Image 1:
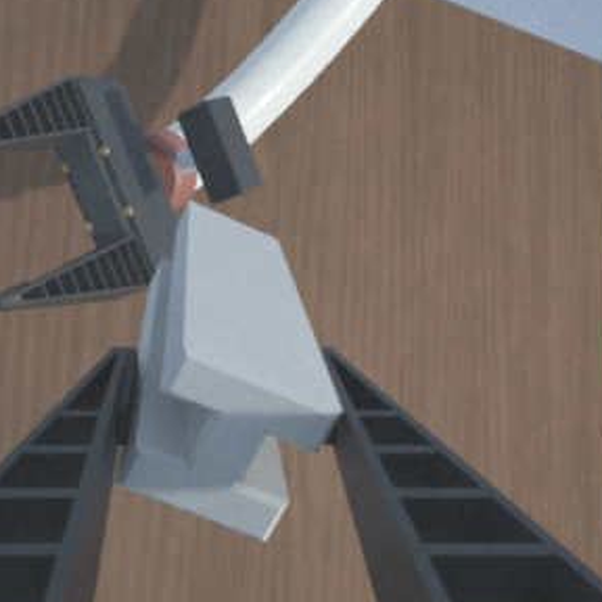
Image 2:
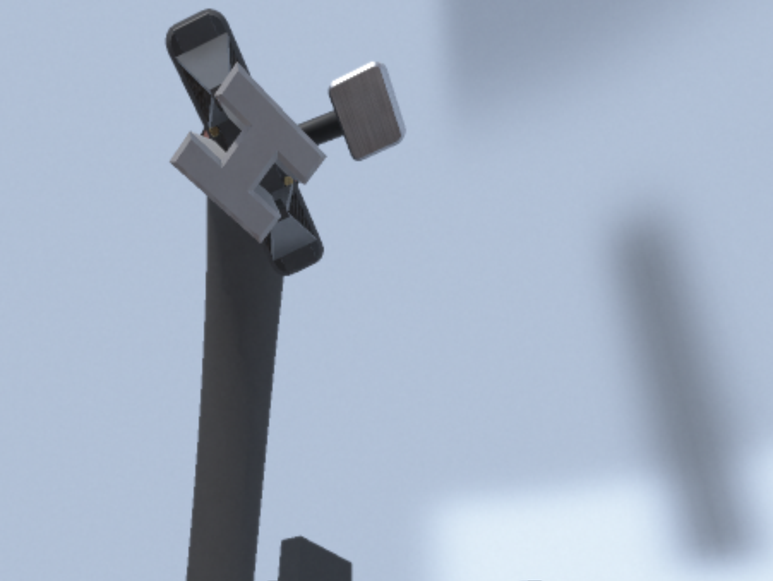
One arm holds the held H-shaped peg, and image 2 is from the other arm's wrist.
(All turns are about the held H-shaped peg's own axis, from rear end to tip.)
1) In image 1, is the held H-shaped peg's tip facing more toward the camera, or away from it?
Away
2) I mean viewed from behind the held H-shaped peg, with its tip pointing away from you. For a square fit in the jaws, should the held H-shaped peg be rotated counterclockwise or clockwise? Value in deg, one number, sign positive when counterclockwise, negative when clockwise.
25
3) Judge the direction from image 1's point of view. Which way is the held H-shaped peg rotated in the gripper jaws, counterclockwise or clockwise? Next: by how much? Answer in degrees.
25 degrees clockwise
